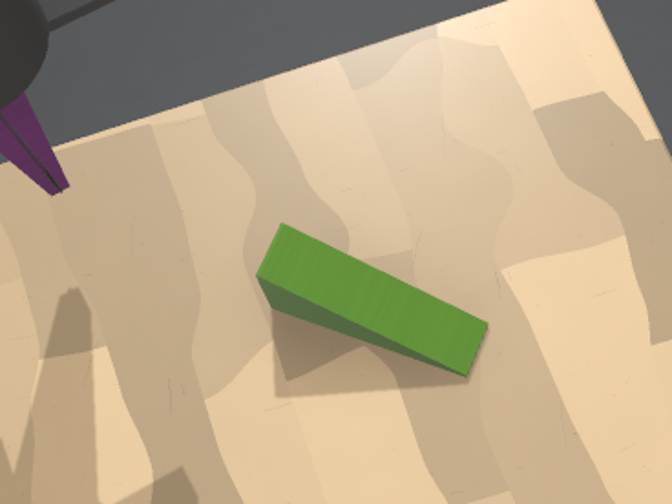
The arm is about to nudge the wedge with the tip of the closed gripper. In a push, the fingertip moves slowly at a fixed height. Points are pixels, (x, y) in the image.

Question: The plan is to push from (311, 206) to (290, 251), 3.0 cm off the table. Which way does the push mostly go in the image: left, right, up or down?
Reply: down

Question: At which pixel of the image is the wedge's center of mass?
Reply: (347, 296)

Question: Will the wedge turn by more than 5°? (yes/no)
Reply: yes
